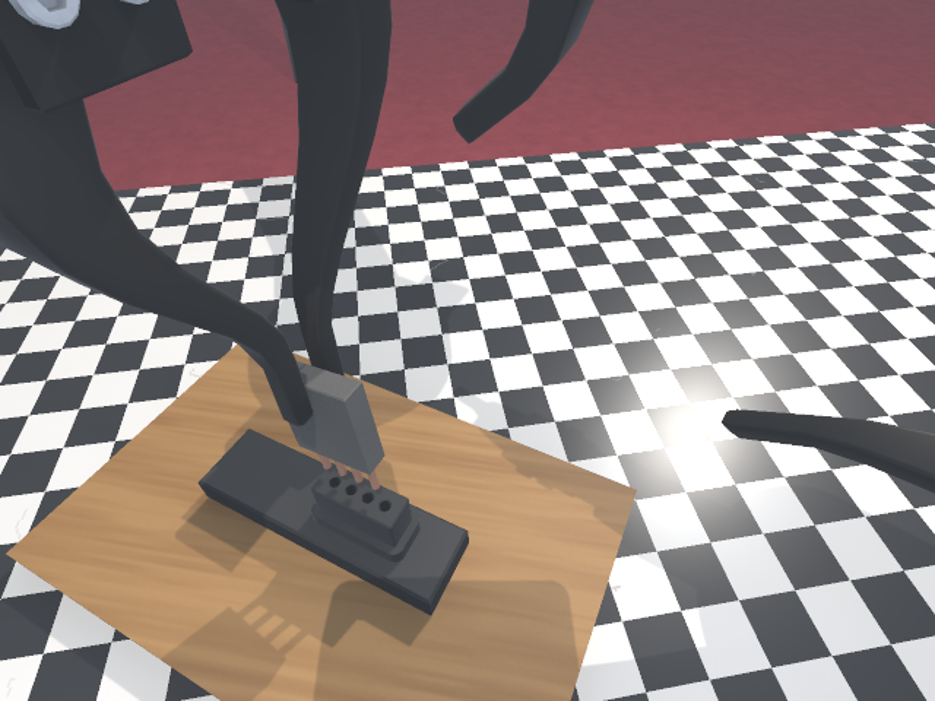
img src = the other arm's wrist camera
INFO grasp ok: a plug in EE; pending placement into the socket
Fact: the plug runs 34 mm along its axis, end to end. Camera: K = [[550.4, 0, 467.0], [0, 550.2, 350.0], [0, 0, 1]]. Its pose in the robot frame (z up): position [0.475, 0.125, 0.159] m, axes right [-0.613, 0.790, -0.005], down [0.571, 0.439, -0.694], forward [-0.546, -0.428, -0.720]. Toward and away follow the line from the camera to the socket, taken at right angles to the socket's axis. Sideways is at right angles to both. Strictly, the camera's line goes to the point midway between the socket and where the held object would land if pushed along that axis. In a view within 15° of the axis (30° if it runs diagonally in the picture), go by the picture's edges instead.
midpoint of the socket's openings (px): (359, 493)
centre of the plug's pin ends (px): (351, 476)
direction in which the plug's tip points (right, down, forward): [0.10, 0.75, 0.65]
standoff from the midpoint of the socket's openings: 4 mm
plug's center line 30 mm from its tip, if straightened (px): (329, 401)
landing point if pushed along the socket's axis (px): (353, 485)

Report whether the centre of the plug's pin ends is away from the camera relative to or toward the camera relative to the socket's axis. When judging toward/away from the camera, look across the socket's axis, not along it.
away

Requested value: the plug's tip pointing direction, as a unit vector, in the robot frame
[0.01, 0.13, -0.99]

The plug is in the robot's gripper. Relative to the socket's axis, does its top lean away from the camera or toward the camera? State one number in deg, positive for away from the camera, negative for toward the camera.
7

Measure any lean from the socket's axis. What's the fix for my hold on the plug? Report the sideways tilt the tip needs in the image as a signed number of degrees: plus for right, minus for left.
-3°

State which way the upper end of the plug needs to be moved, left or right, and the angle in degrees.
Right, 3 degrees

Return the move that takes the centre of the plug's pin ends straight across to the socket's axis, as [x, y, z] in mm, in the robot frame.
[0.9, 2.8, 0.0]

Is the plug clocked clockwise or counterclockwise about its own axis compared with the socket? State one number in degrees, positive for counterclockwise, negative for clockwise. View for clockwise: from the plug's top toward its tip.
-1

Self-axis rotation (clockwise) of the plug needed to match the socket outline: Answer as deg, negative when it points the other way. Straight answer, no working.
-1

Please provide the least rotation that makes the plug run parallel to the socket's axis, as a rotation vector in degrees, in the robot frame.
[-7, 1, 0]

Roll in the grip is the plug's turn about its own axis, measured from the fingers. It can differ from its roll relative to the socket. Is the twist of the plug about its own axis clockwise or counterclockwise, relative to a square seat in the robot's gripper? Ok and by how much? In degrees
0°
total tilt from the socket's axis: 7°
